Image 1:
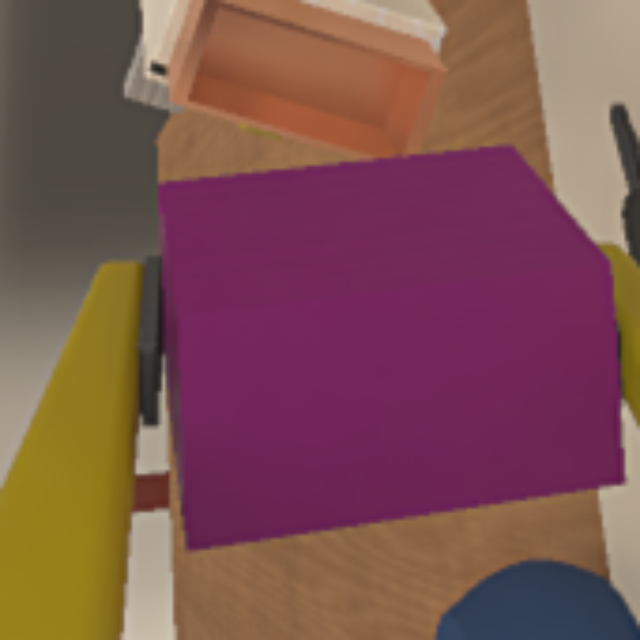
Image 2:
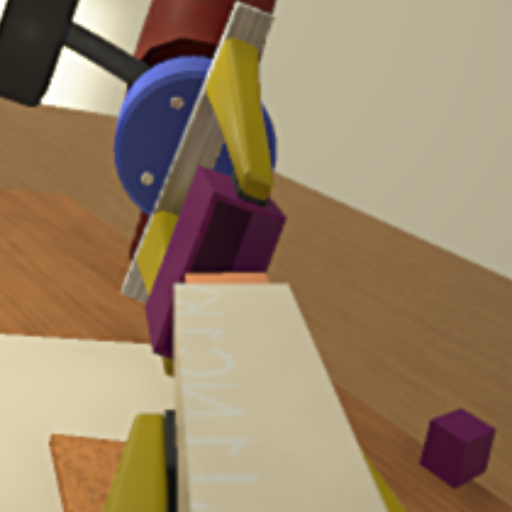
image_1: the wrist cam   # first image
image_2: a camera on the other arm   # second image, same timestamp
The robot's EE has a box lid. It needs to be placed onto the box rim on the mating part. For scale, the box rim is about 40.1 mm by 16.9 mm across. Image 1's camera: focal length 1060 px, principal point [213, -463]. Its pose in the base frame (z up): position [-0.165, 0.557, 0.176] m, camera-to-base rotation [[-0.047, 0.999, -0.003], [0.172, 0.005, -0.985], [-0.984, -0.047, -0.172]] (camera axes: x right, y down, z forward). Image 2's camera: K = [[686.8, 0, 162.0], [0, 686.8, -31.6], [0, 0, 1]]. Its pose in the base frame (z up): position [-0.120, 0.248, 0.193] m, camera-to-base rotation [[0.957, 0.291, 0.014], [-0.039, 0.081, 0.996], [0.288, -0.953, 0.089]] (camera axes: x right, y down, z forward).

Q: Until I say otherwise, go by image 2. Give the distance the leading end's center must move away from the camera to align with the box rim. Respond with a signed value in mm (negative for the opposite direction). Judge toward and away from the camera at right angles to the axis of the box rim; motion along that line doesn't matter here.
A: 1.1
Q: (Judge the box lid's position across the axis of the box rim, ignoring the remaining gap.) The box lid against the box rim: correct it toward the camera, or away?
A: away
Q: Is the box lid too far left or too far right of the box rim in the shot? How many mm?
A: Right, 3.0 mm
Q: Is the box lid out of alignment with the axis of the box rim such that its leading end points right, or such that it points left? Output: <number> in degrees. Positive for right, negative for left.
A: 5
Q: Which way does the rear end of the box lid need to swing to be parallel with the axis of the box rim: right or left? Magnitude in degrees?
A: right, 5°
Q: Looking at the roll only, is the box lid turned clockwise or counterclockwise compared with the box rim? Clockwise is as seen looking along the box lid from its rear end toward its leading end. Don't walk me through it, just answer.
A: counterclockwise
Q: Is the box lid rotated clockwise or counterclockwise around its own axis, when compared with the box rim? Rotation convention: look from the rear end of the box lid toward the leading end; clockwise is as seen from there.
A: counterclockwise
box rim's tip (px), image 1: [310, 86]
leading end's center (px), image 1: [342, 252]
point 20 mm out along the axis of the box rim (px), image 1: [337, 162]
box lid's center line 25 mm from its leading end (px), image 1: [405, 400]
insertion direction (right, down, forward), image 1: [-0.09, 0.00, 1.00]
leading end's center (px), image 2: [220, 285]
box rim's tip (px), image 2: [225, 369]
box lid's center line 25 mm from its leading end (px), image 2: [204, 247]
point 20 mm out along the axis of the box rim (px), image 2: [216, 320]
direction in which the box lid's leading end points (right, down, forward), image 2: [0.11, -0.01, -0.99]
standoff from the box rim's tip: 35.0 mm
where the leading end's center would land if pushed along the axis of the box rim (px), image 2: [237, 360]
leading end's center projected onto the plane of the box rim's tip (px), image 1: [294, 100]
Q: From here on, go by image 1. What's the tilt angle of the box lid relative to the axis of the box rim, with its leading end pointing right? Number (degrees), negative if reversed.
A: -4
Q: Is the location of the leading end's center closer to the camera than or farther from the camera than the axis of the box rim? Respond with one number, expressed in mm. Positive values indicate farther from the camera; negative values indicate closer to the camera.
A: 1.1
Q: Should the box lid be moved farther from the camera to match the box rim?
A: No
